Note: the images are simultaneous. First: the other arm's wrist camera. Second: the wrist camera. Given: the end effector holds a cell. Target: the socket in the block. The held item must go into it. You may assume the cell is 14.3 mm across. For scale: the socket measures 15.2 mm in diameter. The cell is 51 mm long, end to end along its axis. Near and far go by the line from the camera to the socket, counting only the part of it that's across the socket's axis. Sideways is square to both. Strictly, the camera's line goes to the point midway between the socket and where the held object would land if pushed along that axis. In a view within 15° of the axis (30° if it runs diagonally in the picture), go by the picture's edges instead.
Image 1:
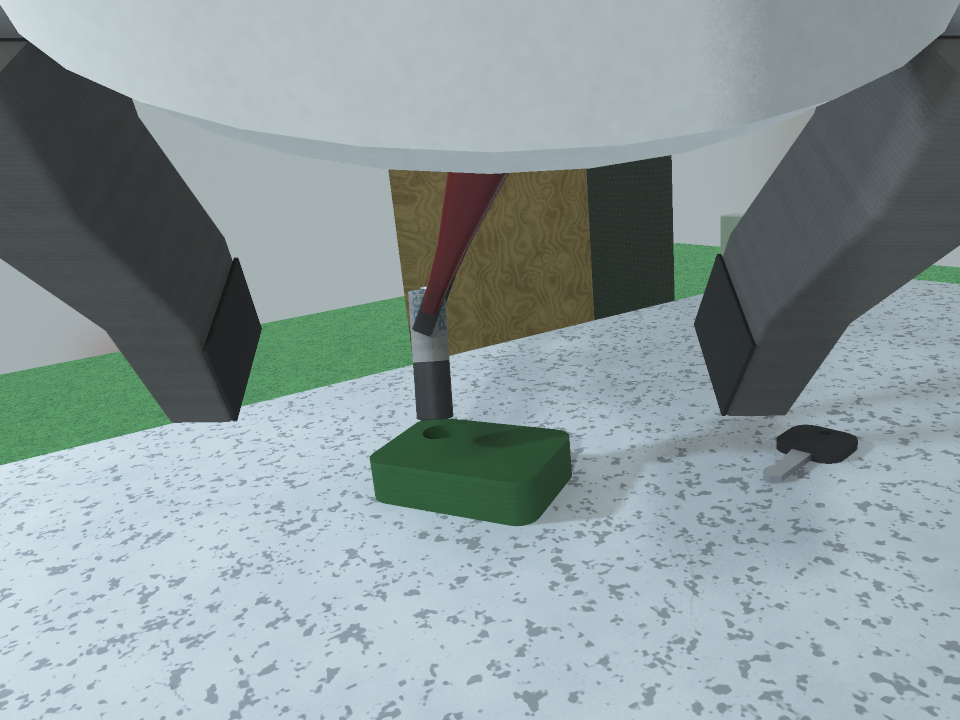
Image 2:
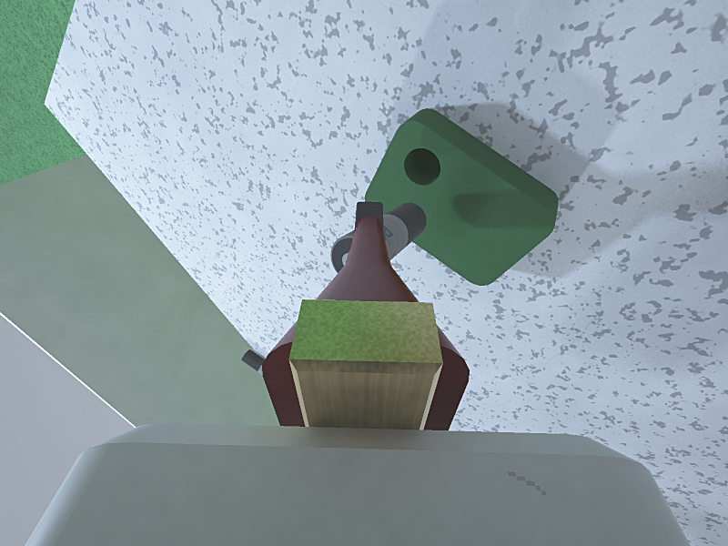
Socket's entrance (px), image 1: [440, 431]
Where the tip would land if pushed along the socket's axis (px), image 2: [420, 205]
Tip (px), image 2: [409, 220]

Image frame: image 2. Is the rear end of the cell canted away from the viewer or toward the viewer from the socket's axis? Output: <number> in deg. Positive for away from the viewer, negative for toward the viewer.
-15
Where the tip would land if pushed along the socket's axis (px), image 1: [438, 448]
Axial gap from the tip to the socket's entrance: 12.6 mm
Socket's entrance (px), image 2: [421, 167]
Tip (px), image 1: [435, 418]

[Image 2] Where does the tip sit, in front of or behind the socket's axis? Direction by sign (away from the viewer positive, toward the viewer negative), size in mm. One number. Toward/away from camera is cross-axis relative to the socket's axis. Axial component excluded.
14.1

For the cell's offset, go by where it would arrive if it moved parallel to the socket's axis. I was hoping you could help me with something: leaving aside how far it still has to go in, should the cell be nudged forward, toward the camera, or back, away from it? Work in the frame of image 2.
forward
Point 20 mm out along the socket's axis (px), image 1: [434, 386]
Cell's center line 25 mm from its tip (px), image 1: [430, 354]
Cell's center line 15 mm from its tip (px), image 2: [396, 229]
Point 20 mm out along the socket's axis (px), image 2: [402, 189]
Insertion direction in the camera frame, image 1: [0.09, 0.96, 0.27]
